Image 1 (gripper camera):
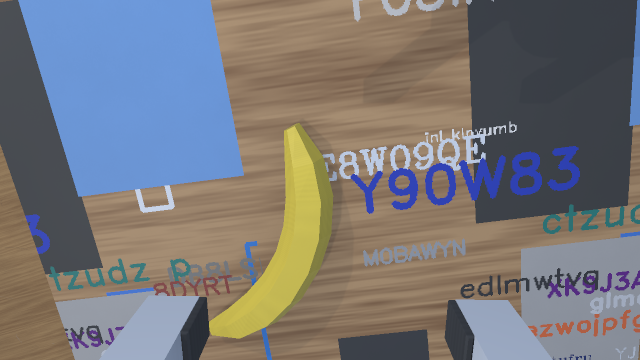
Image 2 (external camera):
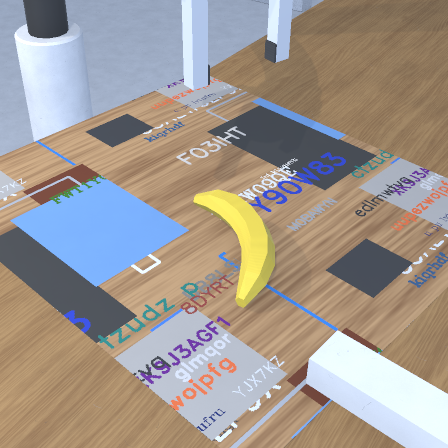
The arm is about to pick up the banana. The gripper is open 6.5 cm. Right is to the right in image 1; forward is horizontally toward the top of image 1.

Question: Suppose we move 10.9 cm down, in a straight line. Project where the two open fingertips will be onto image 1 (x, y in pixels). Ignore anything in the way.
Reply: (266, 194) and (389, 195)

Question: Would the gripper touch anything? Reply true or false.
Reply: false
